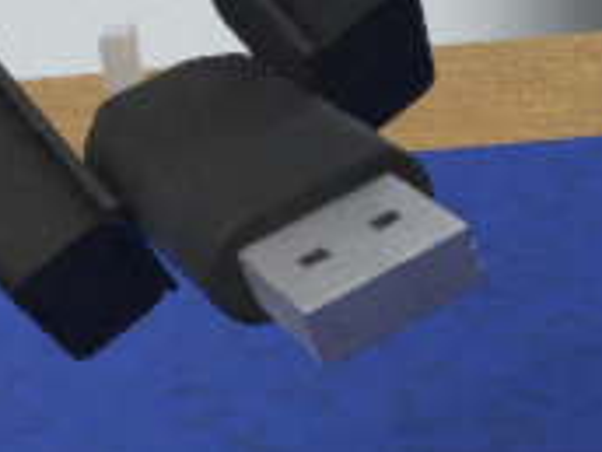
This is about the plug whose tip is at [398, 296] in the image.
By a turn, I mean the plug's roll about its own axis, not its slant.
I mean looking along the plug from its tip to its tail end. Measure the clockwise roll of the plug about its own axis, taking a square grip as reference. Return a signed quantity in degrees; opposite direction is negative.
+12.2
